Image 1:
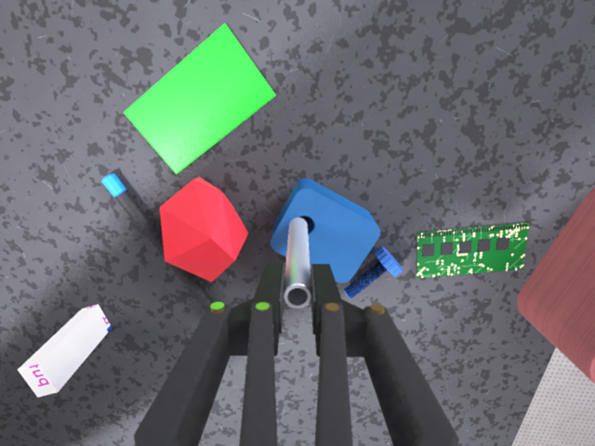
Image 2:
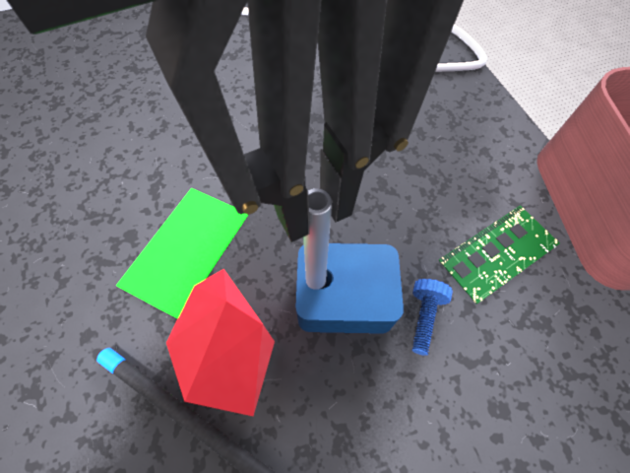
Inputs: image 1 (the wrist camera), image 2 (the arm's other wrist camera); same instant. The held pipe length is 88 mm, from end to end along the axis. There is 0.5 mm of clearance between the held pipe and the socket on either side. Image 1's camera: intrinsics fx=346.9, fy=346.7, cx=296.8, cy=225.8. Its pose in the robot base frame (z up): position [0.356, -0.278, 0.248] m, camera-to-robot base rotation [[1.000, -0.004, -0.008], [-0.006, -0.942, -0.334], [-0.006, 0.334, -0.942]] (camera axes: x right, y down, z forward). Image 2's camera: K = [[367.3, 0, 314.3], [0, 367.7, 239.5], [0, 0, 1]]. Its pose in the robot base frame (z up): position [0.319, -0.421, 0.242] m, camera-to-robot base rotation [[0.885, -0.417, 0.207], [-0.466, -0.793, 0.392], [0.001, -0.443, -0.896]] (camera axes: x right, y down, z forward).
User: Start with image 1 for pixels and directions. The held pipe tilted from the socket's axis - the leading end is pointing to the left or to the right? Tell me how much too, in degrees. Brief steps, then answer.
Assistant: Leading end at (298, 226)
50 mm back along its center line: (297, 258)
If it were straight, that would be at (297, 258)
The difference has a component of 0.0 px to the left
At about 1.93 px/mm, that's 0.0 / 1.93 = 0.0 mm
Its back end leans asin(0.0 / 50) = 0° that way
=> 0 deg
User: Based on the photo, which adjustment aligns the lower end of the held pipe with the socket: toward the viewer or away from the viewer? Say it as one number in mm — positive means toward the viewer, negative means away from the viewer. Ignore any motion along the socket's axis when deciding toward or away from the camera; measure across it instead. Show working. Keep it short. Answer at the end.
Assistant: Image 1: leading end at (298, 226), socket at (304, 225)
Image 2: leading end at (315, 279), socket at (321, 278)
Let g be the gap along the axis, d the offset away from image 1's camera, and s the offset to the right in image 1
s ≈ -4.0 mm
In image 1 it looks 0.1 mm out along the axis: 0.33 g + 0.94 d + 0.03 s = 0.1
In image 2 it looks -1.2 mm out along the axis: 0.35 g - 0.8 d + 0.49 s = -1.2
Solving: g = 1.5 mm, d = -0.3 mm
=> -0.3
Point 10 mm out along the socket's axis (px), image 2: (322, 272)
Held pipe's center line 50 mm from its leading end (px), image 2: (316, 243)
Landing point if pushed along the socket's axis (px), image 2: (315, 280)
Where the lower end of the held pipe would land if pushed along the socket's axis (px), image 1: (298, 225)
